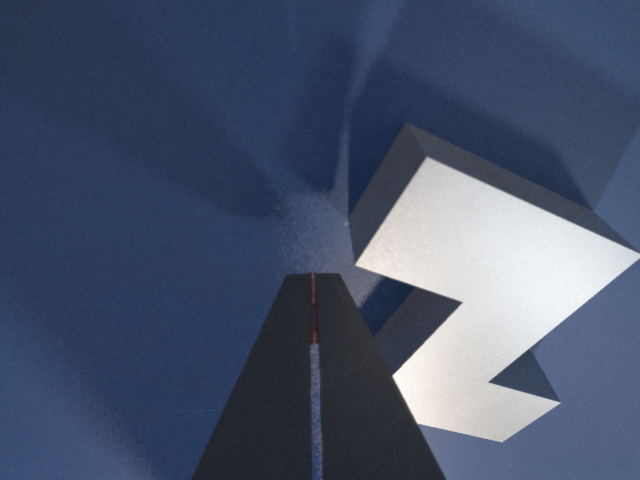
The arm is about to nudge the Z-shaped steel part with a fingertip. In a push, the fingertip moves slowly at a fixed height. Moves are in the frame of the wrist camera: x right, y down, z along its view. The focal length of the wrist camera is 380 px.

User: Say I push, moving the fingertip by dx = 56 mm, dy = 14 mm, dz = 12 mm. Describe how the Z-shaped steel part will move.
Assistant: It slides, and turns clockwise by about 20° (seen from above).

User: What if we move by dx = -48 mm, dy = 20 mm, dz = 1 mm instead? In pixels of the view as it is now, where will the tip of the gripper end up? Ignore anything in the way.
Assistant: [118, 361]

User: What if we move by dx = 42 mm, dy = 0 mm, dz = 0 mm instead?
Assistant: [486, 279]
